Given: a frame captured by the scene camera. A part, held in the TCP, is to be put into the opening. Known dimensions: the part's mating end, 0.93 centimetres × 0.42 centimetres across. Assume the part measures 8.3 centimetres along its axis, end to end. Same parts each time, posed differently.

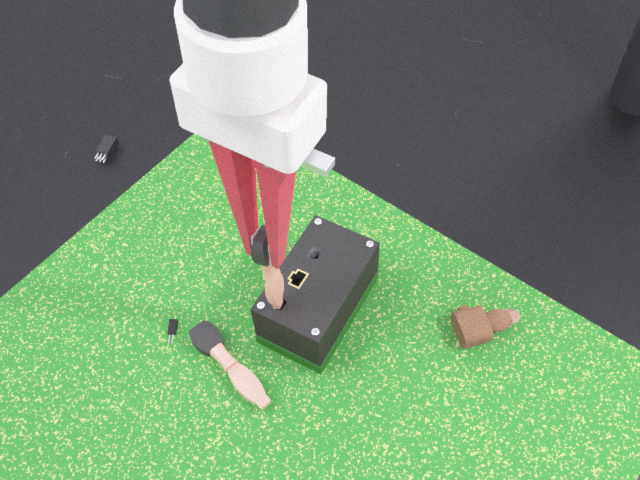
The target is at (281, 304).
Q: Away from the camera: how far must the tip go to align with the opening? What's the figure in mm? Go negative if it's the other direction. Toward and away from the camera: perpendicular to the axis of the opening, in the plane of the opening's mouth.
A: 0.2
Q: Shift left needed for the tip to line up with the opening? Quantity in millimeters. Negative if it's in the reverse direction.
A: -1.7
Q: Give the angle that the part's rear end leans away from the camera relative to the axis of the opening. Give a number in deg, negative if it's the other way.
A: 1
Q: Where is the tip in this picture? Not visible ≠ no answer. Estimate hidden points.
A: (278, 304)
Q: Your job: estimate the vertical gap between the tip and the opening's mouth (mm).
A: 0.9 mm

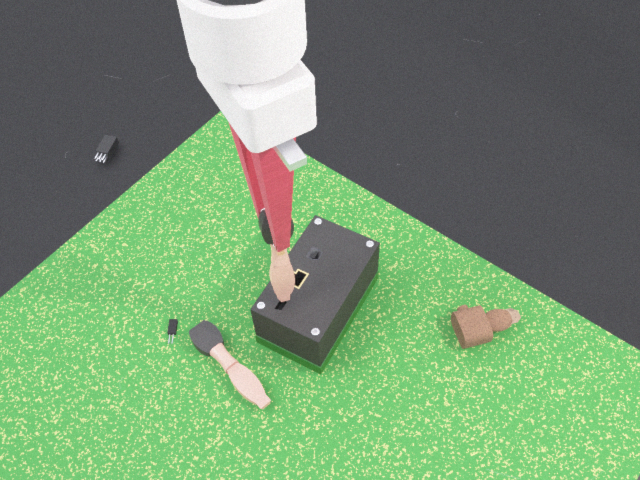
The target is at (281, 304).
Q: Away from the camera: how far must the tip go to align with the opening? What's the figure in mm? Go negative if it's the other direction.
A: -1.2
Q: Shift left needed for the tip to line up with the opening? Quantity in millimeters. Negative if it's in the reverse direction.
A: 3.0
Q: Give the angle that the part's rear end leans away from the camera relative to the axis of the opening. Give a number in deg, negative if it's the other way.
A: 10
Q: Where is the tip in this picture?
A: (284, 298)
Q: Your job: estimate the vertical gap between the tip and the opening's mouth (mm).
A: 5.1 mm

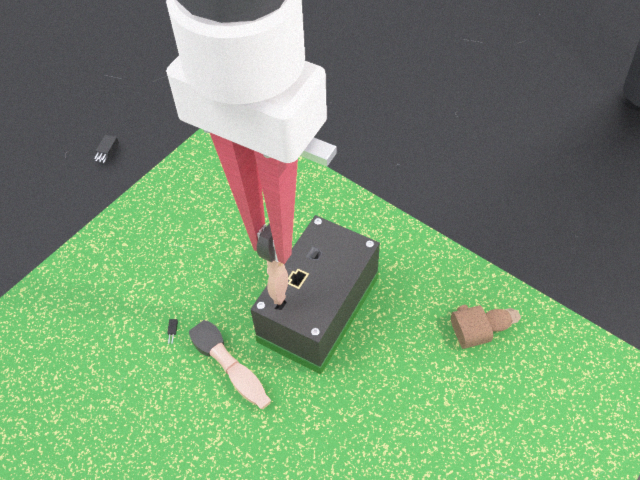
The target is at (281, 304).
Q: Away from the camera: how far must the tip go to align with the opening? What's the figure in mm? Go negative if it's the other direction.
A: 0.0
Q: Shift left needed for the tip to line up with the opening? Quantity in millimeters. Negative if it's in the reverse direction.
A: 0.0
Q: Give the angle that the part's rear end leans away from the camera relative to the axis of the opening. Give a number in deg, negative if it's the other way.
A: 0
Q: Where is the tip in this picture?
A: (280, 299)
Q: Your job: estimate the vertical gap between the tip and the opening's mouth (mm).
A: 6.5 mm

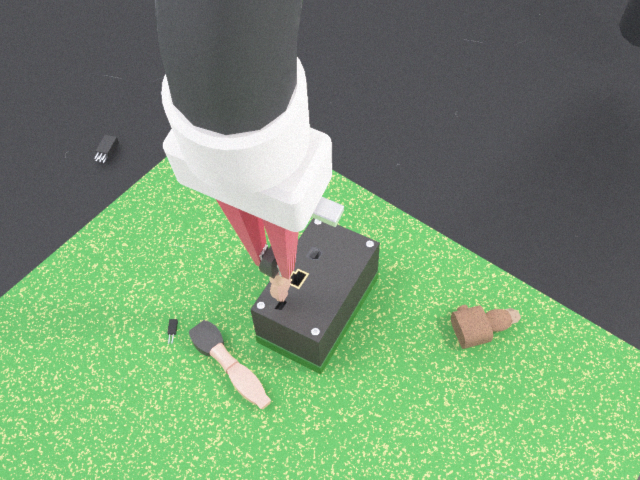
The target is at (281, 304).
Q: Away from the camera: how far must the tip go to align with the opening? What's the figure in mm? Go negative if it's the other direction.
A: -2.9
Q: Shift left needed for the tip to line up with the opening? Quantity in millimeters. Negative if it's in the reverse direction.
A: 2.1
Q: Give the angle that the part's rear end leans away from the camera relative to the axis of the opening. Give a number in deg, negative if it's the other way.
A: -12
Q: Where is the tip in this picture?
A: (283, 296)
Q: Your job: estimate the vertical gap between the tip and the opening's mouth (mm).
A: 5.3 mm

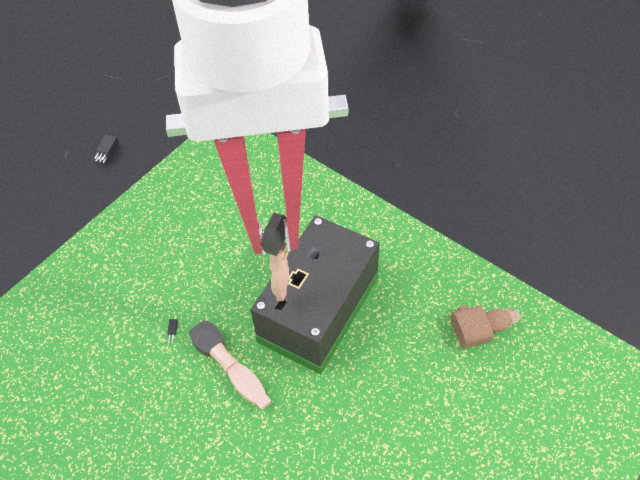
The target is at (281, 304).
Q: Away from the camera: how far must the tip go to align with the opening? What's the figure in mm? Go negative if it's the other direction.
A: 1.4
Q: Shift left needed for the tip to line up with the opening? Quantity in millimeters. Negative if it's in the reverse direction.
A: 1.4
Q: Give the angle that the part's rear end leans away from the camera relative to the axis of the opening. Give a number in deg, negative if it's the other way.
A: 1
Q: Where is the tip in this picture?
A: (282, 296)
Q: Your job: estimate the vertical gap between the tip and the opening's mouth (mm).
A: 13.2 mm

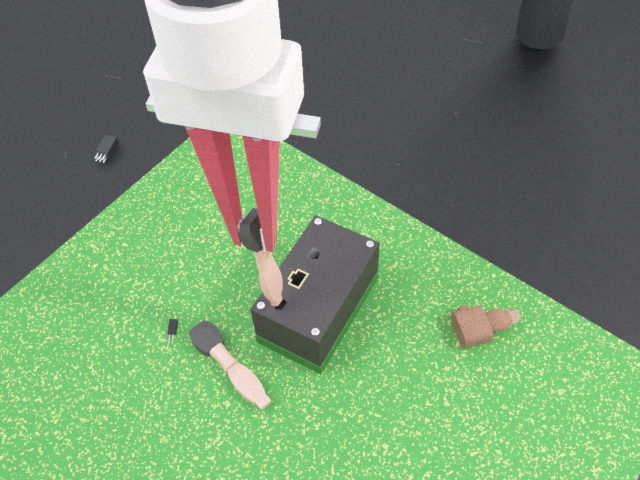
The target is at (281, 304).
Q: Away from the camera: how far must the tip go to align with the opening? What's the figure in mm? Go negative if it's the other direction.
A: 2.7
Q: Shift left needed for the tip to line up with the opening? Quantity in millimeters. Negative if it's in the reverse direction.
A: -2.1
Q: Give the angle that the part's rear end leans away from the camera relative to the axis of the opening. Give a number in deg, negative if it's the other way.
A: 9
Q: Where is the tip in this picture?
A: (277, 301)
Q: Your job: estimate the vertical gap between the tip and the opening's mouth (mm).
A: 9.1 mm

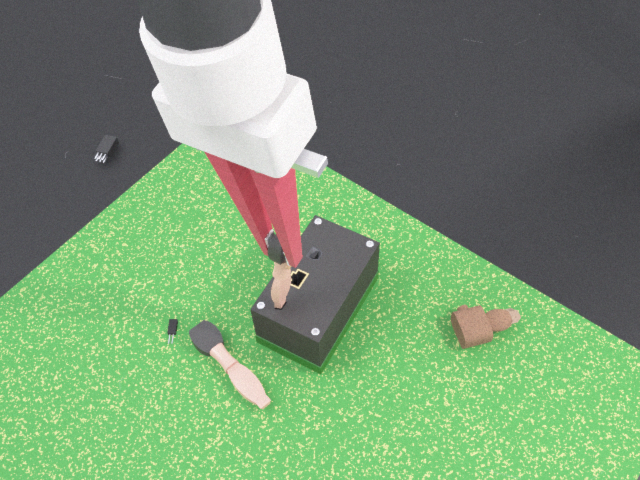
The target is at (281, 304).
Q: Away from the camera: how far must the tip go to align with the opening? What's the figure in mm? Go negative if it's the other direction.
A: 1.4
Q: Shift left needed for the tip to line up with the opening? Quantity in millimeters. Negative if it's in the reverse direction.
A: -0.3
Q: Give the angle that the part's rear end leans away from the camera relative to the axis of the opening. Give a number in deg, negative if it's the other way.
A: 1
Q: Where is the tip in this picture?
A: (280, 303)
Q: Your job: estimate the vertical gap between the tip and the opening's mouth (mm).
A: 3.7 mm

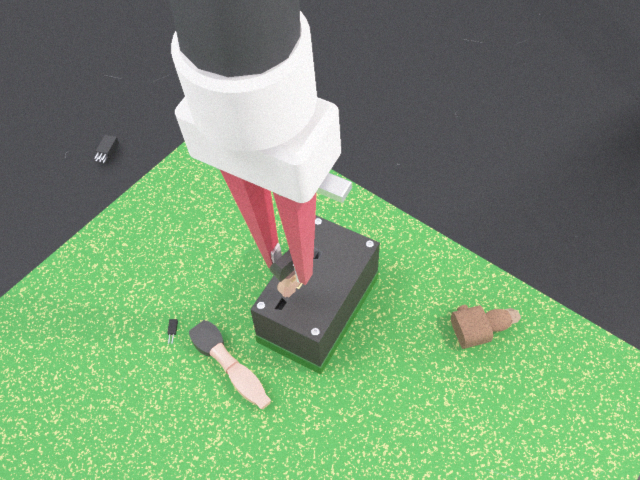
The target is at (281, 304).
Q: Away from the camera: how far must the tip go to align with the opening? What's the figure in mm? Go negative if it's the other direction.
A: -4.8
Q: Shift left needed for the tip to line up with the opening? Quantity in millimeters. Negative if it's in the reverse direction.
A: 7.2
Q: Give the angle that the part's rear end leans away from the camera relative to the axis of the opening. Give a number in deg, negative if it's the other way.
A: -17
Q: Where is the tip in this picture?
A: (290, 292)
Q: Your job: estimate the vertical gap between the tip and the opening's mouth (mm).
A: 7.1 mm
